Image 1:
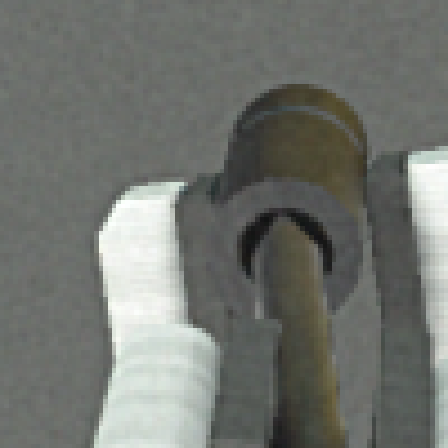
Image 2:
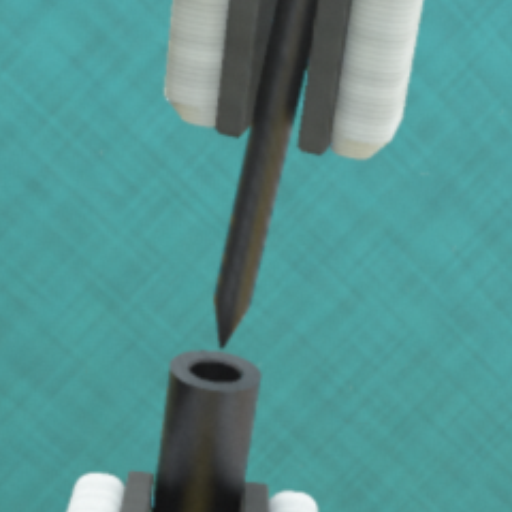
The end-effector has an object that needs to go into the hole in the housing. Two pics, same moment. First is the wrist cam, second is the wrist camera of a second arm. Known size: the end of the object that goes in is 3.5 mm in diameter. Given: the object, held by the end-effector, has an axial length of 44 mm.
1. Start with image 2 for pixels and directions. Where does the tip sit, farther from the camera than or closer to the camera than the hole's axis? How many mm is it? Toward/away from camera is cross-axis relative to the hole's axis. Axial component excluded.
farther, 2 mm
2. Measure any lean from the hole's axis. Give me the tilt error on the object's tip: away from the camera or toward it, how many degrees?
Away from the camera, 10.6°
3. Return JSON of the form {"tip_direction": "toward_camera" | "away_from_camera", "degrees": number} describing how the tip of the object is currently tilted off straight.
{"tip_direction": "away_from_camera", "degrees": 10.6}
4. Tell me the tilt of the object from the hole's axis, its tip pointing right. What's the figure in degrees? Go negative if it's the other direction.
-3.8
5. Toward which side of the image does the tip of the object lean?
Left
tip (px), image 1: [282, 218]
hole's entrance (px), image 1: [284, 254]
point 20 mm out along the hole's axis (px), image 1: [267, 370]
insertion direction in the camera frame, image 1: [-0.04, -0.27, 0.96]
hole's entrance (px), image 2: [215, 370]
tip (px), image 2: [221, 347]
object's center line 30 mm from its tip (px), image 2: [289, 47]
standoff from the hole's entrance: 1 mm
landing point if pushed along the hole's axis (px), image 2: [219, 360]
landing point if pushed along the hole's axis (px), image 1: [283, 212]
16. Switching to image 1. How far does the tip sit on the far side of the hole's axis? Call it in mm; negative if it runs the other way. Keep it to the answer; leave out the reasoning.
-2
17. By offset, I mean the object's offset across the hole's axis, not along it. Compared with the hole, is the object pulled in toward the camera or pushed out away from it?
Pulled in
